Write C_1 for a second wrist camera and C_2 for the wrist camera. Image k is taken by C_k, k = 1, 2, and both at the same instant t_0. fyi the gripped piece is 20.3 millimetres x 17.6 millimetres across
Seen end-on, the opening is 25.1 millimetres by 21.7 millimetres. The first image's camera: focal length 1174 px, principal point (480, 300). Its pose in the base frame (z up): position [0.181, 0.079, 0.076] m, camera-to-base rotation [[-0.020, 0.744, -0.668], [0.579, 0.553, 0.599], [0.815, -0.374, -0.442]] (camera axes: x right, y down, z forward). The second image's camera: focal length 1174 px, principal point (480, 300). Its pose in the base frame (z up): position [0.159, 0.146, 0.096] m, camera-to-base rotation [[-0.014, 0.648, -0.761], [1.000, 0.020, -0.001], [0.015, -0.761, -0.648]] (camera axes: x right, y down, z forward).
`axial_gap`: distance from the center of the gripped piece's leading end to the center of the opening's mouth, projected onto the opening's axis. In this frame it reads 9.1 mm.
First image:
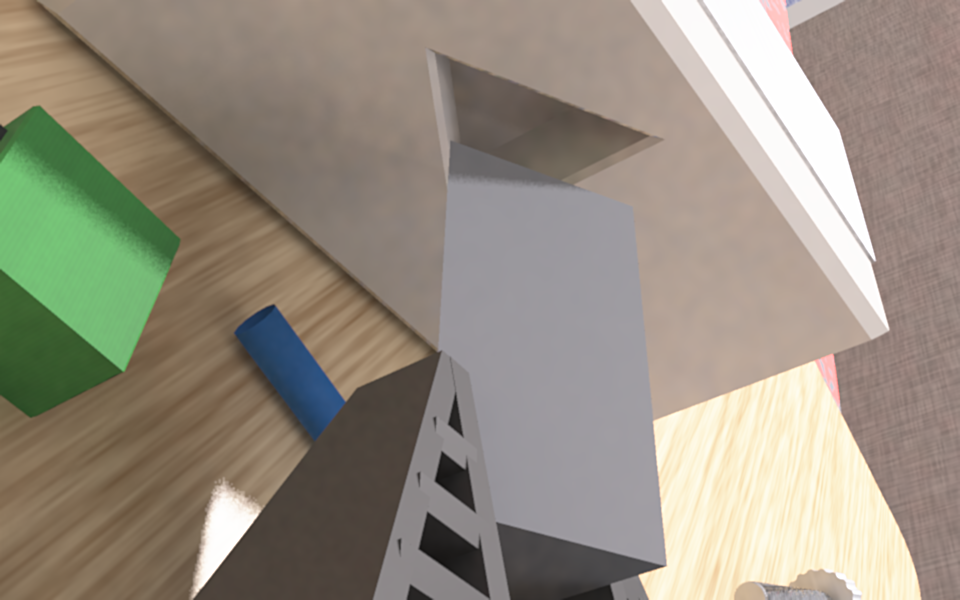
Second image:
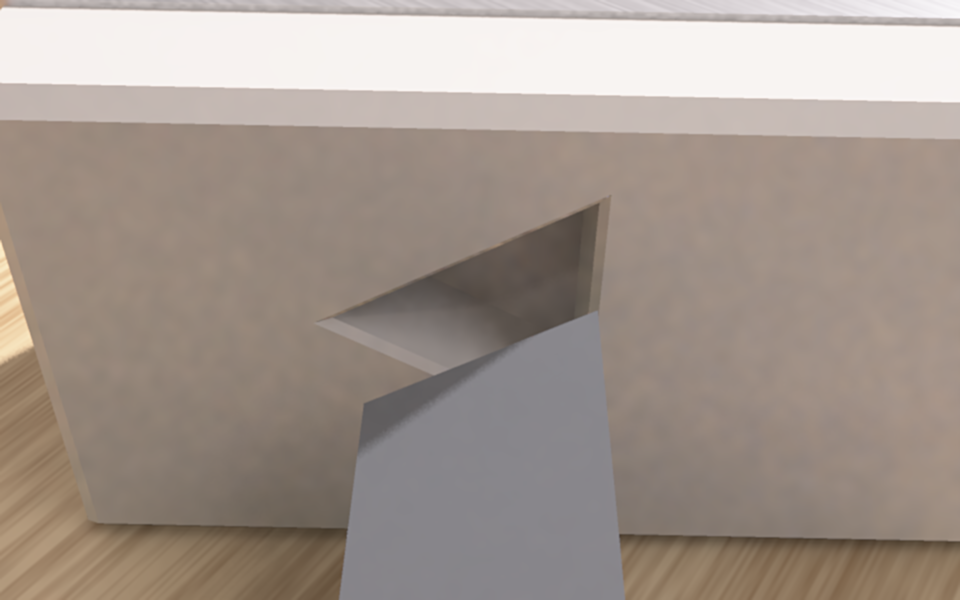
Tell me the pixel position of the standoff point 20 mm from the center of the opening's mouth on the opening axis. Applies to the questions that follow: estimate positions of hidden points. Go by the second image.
(502, 513)
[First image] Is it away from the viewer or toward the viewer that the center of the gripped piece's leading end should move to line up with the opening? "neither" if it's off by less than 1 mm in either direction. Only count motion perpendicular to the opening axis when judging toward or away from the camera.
neither
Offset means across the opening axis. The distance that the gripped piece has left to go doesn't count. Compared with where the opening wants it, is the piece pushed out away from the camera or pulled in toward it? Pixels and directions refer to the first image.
Pushed out
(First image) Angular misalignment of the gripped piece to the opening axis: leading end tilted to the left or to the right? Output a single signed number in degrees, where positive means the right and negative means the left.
0
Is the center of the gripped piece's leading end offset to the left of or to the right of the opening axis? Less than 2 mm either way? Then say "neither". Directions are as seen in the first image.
neither
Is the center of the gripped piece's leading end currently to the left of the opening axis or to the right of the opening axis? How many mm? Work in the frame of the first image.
0 mm
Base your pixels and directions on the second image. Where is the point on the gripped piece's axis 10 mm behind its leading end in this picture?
(513, 505)
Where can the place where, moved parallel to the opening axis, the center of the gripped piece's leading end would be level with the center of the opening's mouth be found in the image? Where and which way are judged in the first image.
(517, 154)
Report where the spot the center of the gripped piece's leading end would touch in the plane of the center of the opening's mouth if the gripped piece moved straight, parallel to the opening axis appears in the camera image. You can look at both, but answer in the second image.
(512, 329)
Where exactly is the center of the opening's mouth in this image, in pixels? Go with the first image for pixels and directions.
(515, 148)
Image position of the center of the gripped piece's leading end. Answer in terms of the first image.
(518, 212)
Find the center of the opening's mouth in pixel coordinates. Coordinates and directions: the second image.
(502, 327)
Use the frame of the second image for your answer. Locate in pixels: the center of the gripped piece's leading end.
(512, 406)
